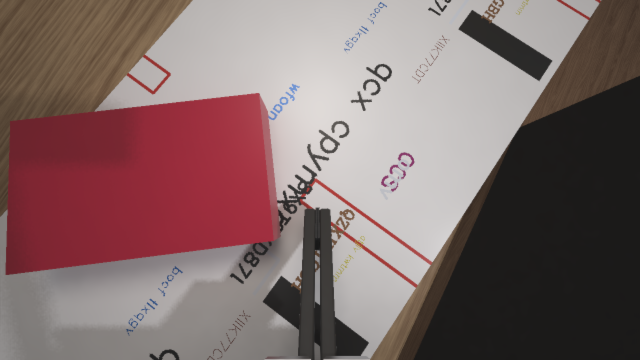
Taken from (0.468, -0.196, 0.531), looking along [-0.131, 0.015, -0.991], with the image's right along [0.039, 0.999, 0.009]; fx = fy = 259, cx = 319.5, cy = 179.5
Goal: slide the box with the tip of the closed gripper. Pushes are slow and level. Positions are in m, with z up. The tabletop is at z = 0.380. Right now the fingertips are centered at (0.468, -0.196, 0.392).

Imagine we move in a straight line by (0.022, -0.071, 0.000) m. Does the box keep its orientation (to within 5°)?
No.

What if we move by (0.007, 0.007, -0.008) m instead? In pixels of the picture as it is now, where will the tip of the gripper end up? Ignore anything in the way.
(330, 226)

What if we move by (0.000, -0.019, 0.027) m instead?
(272, 215)

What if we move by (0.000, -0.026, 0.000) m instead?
(269, 215)

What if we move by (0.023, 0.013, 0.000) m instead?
(343, 257)
